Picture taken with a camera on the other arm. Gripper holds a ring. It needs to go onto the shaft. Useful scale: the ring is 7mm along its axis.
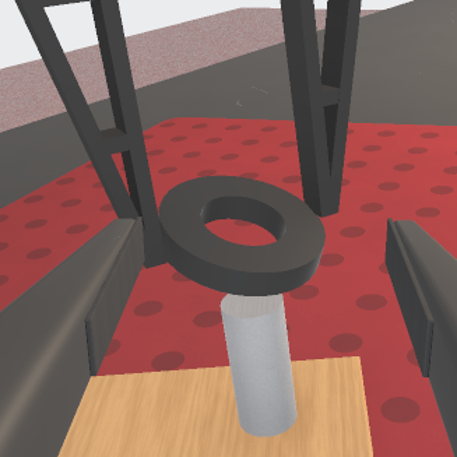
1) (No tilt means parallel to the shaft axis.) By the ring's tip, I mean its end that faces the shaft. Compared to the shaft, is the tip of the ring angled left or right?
Left.
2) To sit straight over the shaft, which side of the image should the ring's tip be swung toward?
Right
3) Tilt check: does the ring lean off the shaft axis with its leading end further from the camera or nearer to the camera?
further
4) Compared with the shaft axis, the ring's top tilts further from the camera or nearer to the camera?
nearer
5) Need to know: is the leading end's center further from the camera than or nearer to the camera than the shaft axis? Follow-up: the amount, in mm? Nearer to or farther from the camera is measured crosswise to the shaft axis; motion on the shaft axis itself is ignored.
further, 0.2 mm
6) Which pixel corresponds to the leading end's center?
(238, 243)
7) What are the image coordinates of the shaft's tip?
(251, 301)
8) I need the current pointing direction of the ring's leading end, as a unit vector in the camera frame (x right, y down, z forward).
[-0.21, 0.83, 0.52]
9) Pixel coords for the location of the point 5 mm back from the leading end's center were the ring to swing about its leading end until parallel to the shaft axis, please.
(235, 224)
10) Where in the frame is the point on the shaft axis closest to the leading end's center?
(243, 242)
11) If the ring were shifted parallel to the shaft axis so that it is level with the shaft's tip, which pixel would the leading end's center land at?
(247, 301)
